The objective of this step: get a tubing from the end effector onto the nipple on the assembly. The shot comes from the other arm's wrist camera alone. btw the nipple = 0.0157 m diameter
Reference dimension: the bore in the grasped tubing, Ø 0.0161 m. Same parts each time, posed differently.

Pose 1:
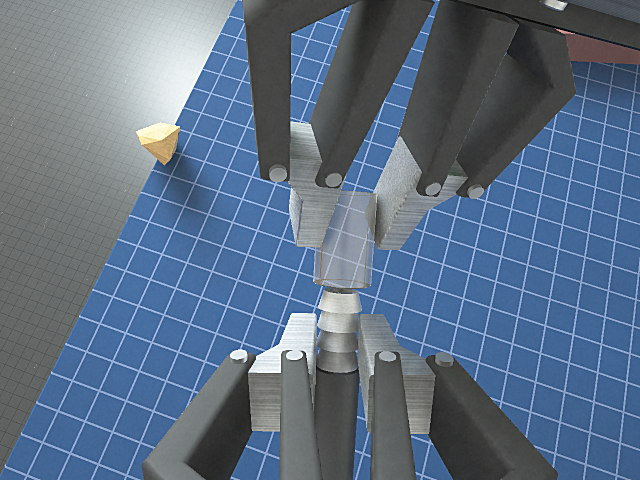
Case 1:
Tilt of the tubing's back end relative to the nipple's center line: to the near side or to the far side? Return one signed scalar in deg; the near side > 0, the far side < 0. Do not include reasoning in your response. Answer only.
0.0
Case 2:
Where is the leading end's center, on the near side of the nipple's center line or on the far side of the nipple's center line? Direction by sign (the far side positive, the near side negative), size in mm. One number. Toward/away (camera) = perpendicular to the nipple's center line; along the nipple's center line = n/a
+0.1
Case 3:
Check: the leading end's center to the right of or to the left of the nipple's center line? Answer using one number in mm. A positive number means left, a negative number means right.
-0.1
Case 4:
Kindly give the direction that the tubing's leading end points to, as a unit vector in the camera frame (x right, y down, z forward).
[-0.06, 1.00, 0.06]

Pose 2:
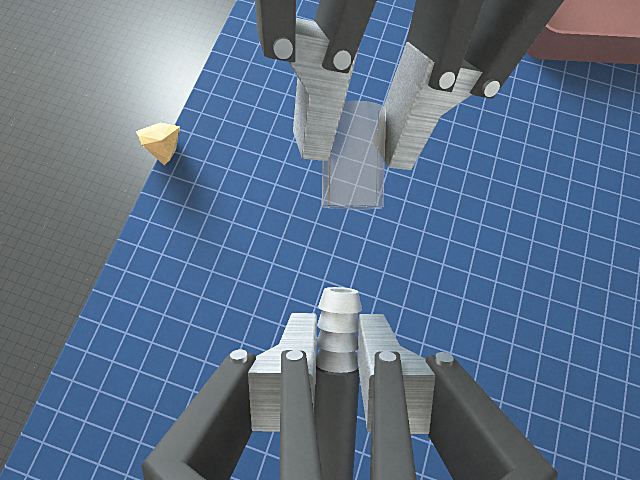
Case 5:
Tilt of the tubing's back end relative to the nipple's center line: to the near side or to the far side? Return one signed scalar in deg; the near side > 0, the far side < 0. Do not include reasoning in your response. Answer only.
-1.1
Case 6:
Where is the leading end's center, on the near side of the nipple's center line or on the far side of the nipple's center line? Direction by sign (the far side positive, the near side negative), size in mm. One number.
-5.5
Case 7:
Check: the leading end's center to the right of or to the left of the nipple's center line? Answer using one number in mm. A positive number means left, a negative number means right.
-2.0
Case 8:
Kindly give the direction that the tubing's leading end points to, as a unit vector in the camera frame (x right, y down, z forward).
[-0.02, 1.00, 0.04]

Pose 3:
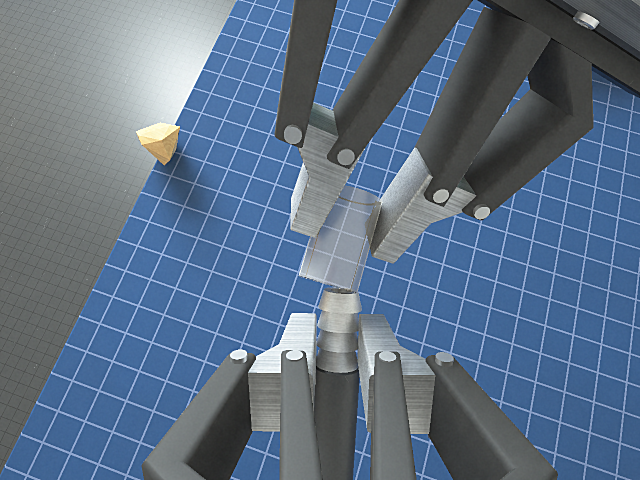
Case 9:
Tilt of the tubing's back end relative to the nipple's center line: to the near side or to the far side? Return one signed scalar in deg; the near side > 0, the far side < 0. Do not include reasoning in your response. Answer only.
-10.3
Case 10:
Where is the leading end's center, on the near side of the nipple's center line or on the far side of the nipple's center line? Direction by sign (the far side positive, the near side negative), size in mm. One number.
-7.2
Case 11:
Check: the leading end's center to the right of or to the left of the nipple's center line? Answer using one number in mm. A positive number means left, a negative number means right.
+4.8
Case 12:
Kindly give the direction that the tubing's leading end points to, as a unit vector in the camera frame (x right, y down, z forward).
[-0.28, 0.95, -0.10]

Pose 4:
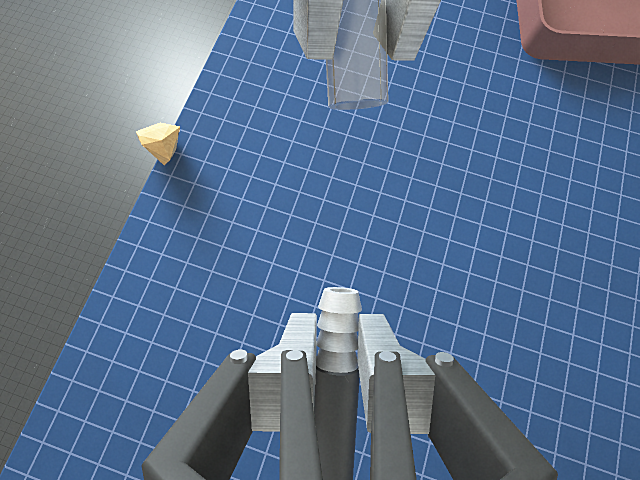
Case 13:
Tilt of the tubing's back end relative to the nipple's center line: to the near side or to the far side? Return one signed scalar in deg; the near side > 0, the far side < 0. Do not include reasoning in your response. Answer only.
+8.9
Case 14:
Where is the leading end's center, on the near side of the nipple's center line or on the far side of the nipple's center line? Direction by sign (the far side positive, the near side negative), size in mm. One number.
+0.3
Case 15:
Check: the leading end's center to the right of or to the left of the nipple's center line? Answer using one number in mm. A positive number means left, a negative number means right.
-1.9
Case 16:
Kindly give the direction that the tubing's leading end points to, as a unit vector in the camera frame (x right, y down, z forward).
[0.07, 0.98, 0.21]

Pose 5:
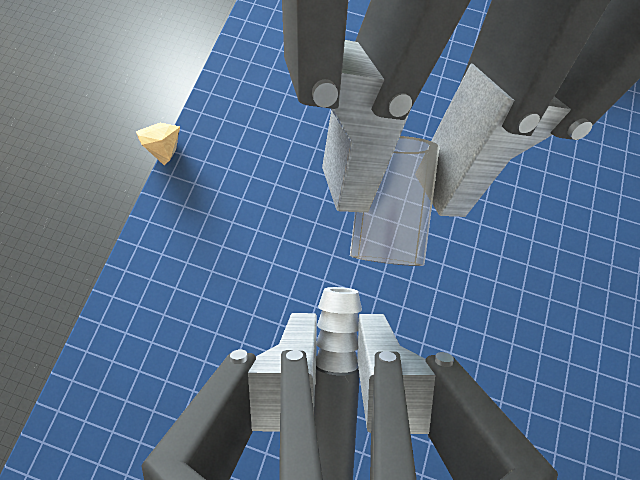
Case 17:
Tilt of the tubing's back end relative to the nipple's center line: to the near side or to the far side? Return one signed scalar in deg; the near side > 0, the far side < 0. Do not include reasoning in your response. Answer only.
-1.3
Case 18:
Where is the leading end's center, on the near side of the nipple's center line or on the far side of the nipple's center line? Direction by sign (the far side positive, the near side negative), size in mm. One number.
-26.4
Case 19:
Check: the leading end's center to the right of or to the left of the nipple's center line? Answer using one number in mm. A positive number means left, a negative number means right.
-13.4
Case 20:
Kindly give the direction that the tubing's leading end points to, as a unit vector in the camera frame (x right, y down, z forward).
[-0.11, 0.99, 0.05]

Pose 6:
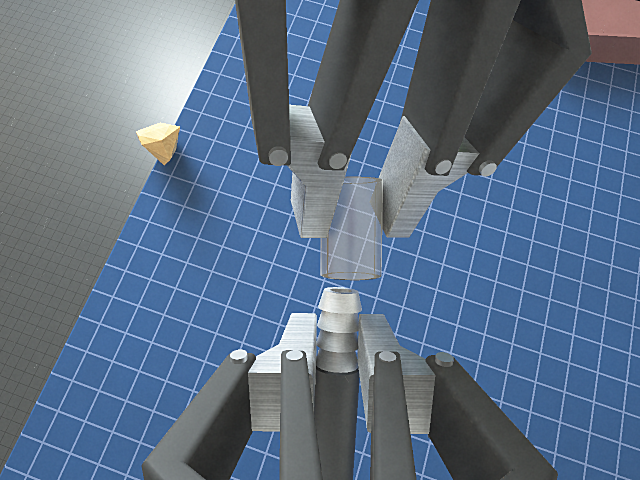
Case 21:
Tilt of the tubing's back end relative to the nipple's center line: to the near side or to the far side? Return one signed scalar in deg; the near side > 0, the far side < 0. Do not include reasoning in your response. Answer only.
-0.2
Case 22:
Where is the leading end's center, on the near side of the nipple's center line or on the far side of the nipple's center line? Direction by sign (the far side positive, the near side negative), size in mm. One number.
-6.1
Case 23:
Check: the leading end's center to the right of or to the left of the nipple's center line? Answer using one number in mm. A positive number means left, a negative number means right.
-3.0
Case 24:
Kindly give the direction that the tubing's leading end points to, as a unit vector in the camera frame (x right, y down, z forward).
[-0.01, 1.00, 0.05]

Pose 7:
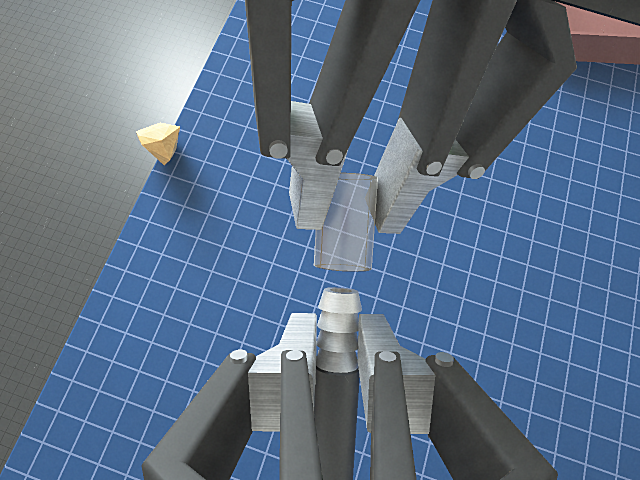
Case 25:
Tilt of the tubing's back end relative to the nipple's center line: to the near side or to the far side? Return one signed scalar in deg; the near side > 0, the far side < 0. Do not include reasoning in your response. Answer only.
0.0
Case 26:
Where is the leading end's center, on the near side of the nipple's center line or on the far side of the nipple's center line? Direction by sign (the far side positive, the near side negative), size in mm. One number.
0.0
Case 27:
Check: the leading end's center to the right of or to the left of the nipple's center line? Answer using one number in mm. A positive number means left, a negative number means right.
0.0
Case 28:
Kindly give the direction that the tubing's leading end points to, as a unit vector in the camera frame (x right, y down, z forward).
[-0.06, 1.00, 0.06]

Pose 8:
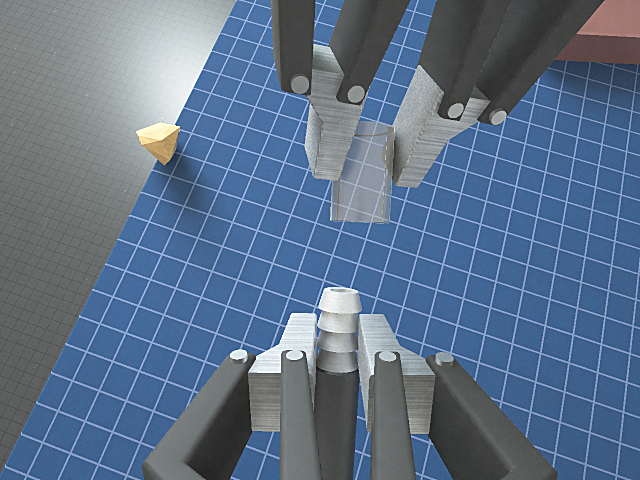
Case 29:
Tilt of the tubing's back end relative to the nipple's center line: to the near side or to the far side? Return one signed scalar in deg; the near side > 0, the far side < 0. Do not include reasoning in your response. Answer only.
-0.5
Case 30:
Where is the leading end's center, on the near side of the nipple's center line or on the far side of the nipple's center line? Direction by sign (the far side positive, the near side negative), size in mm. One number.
-0.5
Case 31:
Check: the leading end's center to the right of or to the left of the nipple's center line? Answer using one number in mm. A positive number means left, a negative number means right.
-4.9
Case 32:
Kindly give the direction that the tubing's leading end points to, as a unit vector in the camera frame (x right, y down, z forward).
[-0.05, 1.00, 0.05]
